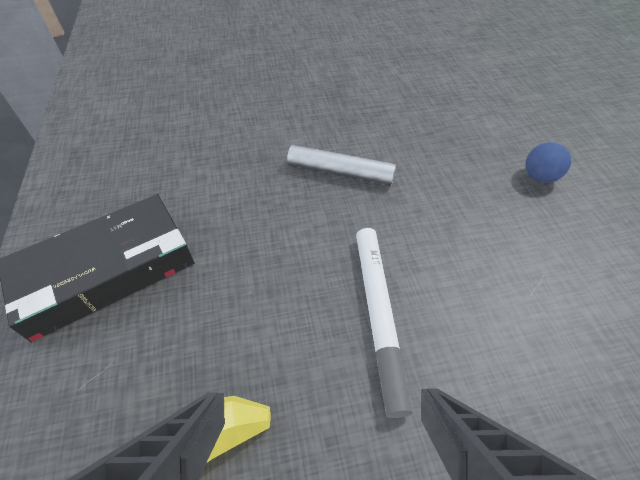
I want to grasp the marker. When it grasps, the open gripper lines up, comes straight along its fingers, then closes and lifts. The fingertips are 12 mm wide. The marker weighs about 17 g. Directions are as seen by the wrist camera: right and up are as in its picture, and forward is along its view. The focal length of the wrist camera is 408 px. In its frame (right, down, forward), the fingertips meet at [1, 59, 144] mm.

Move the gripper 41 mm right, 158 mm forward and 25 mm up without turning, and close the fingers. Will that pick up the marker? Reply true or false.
true
